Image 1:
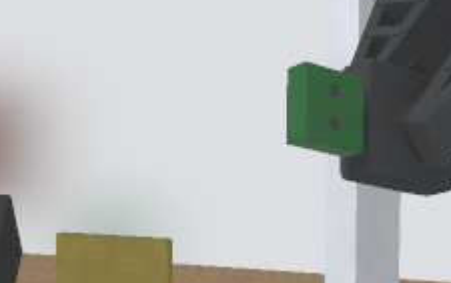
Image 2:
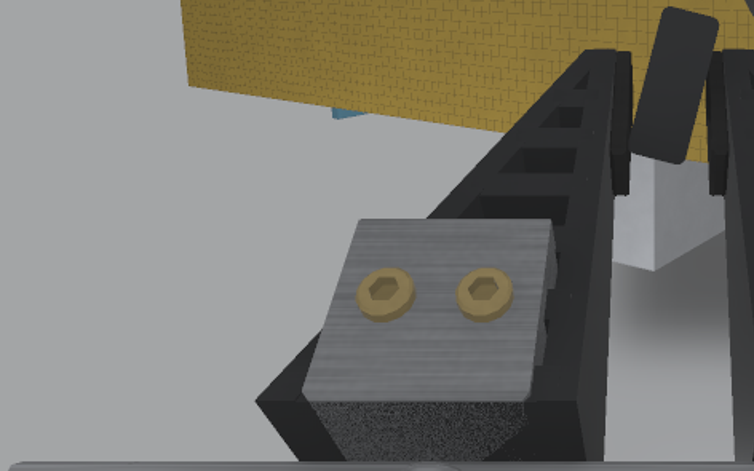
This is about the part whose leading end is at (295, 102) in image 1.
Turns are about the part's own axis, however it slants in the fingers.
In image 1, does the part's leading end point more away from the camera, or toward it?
Toward
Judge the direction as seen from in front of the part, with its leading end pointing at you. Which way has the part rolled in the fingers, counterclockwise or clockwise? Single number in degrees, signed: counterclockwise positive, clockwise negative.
14
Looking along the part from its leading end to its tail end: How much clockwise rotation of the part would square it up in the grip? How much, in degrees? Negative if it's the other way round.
14
